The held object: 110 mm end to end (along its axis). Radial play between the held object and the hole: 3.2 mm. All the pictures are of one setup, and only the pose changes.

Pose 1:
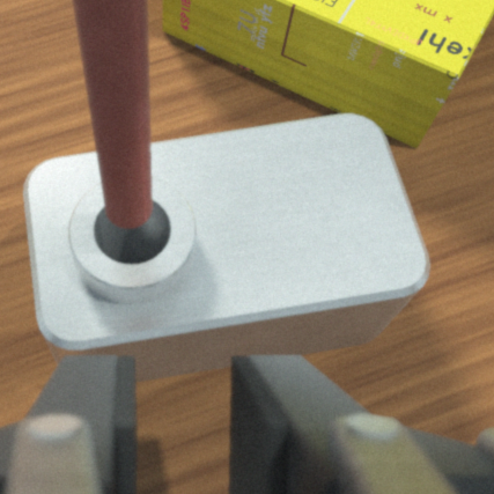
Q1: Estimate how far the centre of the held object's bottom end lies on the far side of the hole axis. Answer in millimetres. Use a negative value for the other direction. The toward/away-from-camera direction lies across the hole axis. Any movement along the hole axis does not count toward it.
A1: -1.2
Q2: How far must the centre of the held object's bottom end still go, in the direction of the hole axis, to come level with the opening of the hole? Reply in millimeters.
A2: 11.0 mm

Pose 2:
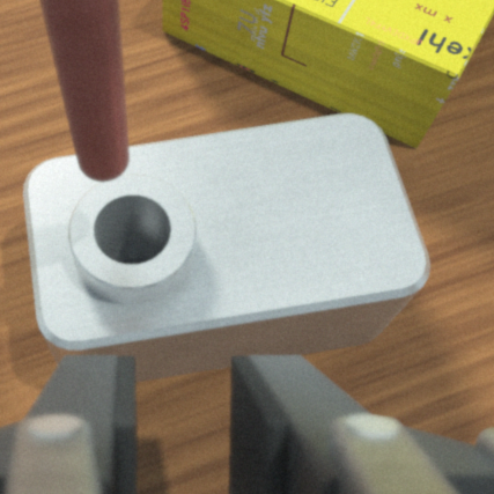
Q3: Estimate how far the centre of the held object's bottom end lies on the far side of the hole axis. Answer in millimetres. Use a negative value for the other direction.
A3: 0.7
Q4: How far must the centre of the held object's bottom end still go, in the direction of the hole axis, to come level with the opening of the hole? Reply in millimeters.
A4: 24.8 mm

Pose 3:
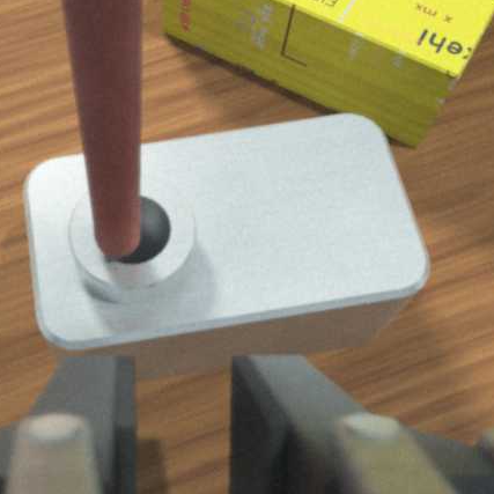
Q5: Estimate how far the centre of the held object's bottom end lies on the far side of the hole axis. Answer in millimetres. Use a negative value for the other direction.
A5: -2.5
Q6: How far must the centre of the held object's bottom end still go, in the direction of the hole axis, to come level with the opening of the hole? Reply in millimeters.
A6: 2.5 mm

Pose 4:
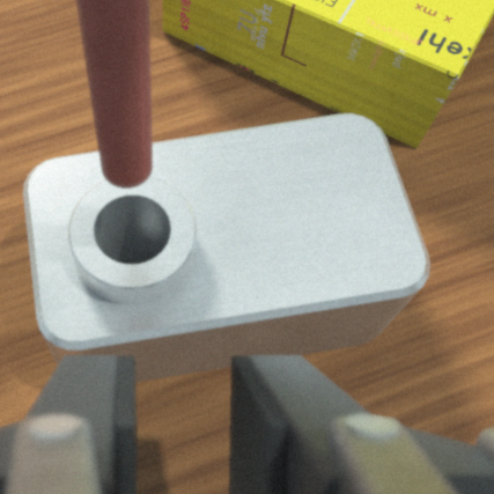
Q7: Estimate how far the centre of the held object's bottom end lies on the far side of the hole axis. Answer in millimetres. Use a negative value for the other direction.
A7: 0.0
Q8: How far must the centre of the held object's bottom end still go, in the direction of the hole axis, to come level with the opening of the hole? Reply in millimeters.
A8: 22.7 mm

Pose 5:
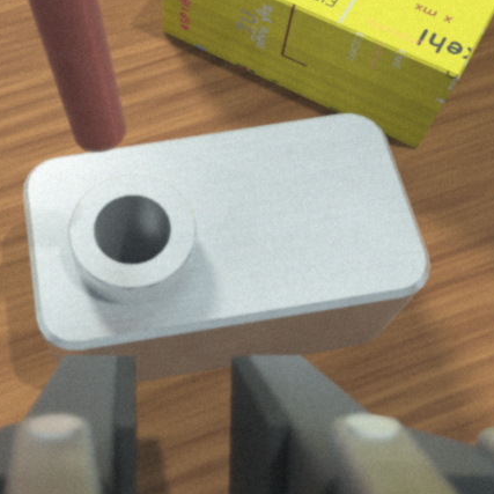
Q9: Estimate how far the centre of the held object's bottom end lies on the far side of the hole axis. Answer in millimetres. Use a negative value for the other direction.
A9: 3.5
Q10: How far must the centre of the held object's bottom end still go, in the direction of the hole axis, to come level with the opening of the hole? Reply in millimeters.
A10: 28.2 mm

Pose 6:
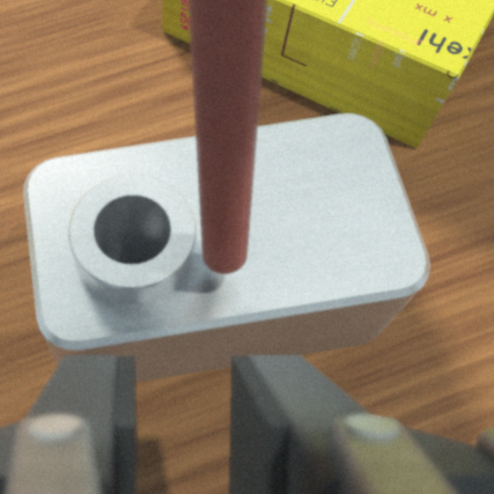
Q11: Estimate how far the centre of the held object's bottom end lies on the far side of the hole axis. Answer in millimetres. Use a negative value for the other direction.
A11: -5.0
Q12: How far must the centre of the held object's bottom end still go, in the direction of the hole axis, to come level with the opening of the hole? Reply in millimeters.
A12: 1.9 mm
